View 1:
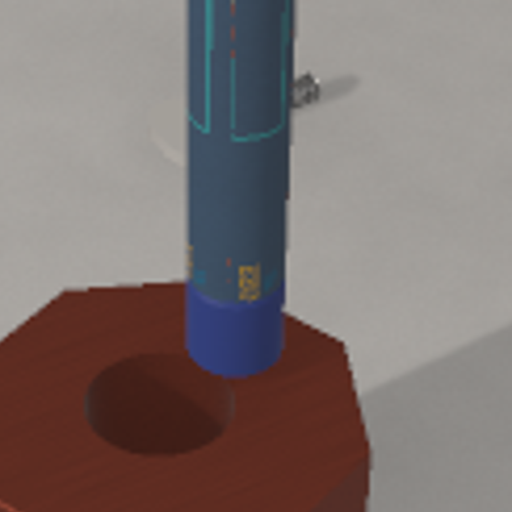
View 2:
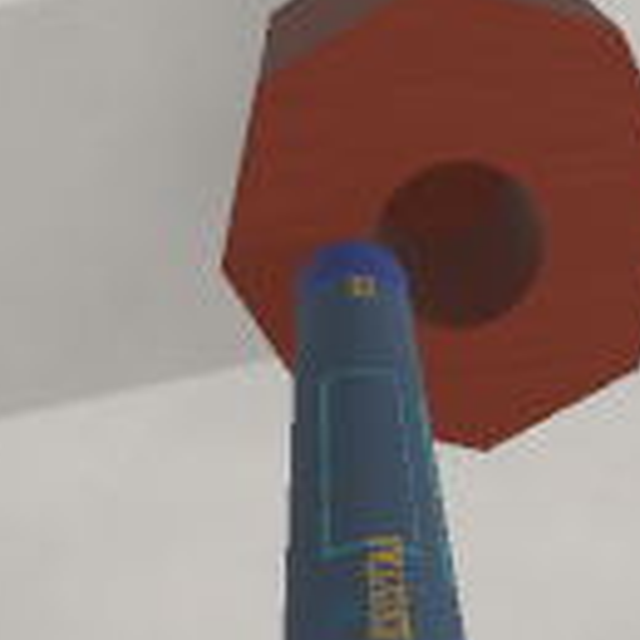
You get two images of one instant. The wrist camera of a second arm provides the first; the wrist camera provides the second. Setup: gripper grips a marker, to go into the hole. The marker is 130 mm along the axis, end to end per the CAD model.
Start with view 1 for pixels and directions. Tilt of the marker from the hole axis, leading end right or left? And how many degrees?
0 degrees
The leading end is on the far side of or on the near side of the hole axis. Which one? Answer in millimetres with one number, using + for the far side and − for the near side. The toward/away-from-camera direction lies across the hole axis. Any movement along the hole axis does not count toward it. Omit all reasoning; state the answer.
8
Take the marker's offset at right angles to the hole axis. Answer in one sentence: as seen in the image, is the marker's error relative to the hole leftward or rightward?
Its error is rightward.
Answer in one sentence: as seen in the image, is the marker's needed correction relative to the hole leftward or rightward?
Its needed correction is leftward.
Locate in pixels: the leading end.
(234, 350)
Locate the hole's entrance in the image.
(159, 403)
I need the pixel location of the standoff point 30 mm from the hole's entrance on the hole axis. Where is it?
(156, 212)
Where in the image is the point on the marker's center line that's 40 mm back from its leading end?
(240, 87)
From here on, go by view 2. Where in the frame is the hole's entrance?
(458, 247)
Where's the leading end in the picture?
(352, 290)
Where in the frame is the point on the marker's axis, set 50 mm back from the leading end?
(365, 503)
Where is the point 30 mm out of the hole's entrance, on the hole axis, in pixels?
(488, 349)
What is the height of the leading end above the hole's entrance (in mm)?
1 mm
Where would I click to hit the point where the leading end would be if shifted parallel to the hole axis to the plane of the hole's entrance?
(351, 285)
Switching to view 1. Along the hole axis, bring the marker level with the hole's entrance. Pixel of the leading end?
(234, 359)
